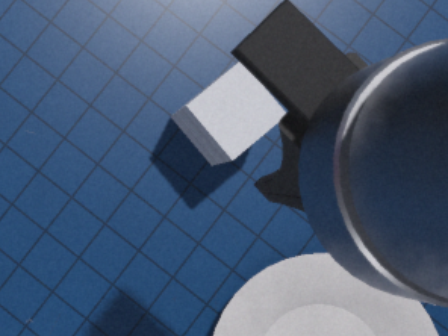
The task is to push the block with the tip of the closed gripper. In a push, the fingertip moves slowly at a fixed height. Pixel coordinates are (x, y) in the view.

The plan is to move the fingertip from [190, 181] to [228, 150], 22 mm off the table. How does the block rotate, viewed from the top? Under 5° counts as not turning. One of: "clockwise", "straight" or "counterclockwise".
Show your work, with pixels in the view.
In the view, it goes mostly right.
The center of mass is at [225, 115].
The push's line passes below the center of mass.
Pushing right, below the center of mass, turns it counterclockwise.
Answer: counterclockwise
